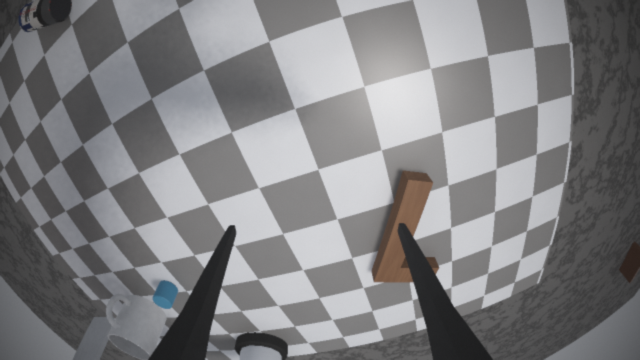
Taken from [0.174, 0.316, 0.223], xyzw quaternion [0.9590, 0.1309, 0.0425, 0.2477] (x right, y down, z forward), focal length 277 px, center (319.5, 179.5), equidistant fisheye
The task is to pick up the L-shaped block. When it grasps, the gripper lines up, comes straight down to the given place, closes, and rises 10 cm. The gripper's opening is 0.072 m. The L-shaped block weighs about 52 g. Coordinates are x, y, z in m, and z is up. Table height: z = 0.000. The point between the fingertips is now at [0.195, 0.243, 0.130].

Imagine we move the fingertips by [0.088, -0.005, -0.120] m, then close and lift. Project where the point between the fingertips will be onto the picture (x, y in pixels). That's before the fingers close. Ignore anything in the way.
[409, 165]

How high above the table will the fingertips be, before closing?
0.009 m

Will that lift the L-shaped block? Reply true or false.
false

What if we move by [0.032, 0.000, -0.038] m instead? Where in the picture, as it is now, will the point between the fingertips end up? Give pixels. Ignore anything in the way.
[370, 197]

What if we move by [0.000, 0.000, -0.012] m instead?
[316, 213]

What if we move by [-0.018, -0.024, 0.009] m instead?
[264, 272]

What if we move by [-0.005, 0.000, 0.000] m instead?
[306, 227]

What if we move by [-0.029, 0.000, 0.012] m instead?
[244, 231]

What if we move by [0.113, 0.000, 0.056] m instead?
[546, 335]
